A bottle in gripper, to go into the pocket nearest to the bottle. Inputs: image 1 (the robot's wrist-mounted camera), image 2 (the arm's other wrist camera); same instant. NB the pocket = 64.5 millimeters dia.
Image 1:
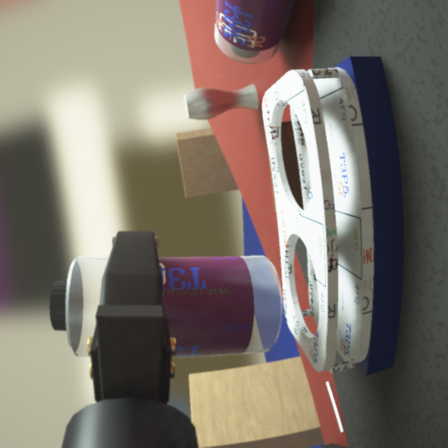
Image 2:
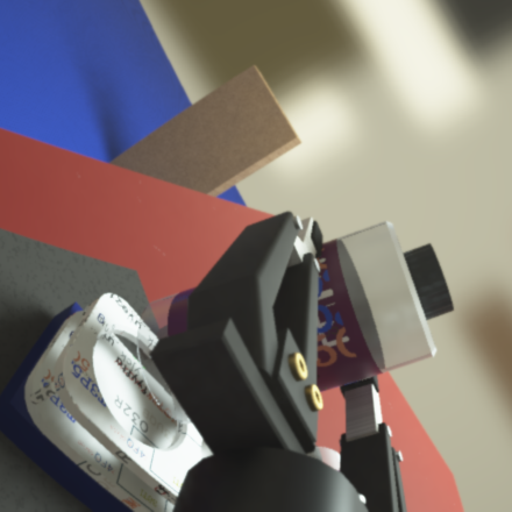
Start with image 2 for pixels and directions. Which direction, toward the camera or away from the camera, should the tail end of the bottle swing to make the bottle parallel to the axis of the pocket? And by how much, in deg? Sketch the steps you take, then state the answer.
If it were straight, the bottle would be seen about 62° from end-on
It's seen about 60° from end-on
Its tail end leans 62 - 60 = 2° toward the camera, so its leading end points away from the camera
Final answer: away, 2 deg
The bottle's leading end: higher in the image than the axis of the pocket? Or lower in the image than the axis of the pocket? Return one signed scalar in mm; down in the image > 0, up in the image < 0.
-3.5
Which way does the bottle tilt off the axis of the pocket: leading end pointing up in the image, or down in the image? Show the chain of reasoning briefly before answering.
Leading end at (172, 362)
50 mm back along its center line: (270, 334)
If it were straight, that would be at (261, 312)
The difference has a component of 23.4 px down in the image
At about 2.32 px/mm, that's 23.4 / 2.32 = 10.1 mm
Its tail end leans asin(10.1 / 50) = 12° that way, so its leading end points up in the image
Final answer: up
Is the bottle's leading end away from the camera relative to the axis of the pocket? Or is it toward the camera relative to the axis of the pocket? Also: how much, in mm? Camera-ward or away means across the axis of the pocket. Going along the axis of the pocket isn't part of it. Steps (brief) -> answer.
Image 2: leading end at (172, 362), pocket at (143, 386)
Image 1: leading end at (264, 303), pocket at (299, 287)
Let g be the gap along the axis, d the offset away from image 2's camera, and s the offset downward in image 2
s ≈ -3.5 mm
In image 2 it looks 17.5 mm out along the axis: 0.84 g + 0.54 d = 17.5
In image 1 it looks 6.1 mm across the axis (down is positive): -0.75 d - 0.66 s = 6.1
Solving: g = 24.1 mm, d = -5.1 mm
Final answer: toward, 5.1 mm
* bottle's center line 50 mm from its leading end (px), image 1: (184, 307)
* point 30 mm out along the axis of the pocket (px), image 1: (254, 295)
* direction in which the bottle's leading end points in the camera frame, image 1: [1.00, 0.00, 0.00]
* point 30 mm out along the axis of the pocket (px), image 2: (190, 361)
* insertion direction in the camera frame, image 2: [-0.85, 0.52, 0.03]
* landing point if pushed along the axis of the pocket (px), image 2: (135, 382)
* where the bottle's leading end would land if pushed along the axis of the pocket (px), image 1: (301, 297)
